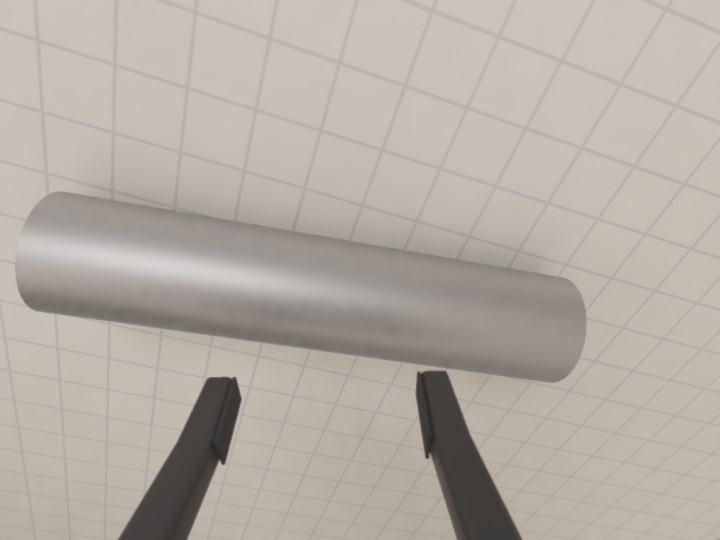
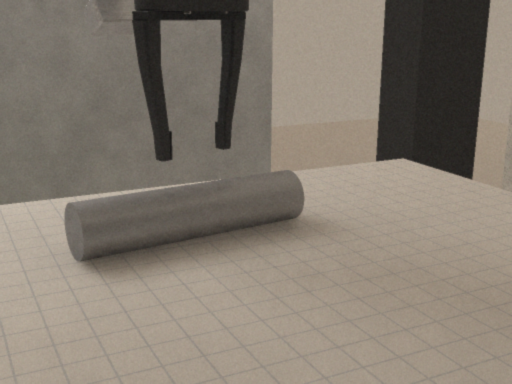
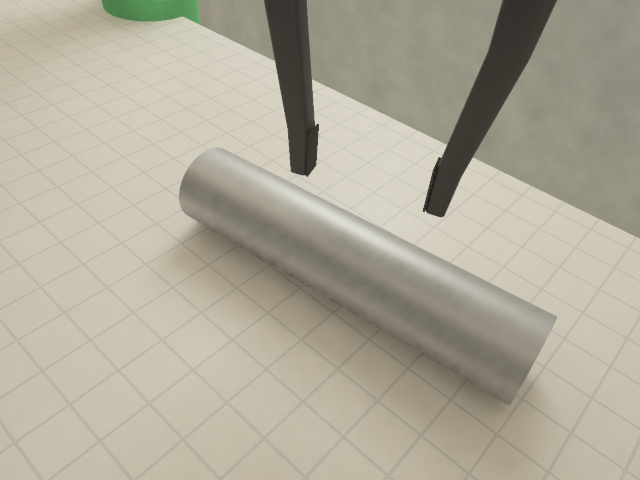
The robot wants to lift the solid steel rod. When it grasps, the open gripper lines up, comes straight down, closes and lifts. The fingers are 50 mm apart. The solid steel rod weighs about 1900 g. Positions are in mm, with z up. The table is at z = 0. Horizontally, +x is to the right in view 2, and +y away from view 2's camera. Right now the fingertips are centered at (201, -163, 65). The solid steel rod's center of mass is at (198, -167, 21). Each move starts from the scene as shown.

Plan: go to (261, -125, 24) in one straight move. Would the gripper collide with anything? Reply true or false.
true

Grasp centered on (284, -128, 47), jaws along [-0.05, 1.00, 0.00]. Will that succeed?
No

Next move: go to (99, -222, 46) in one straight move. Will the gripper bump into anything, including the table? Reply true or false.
false
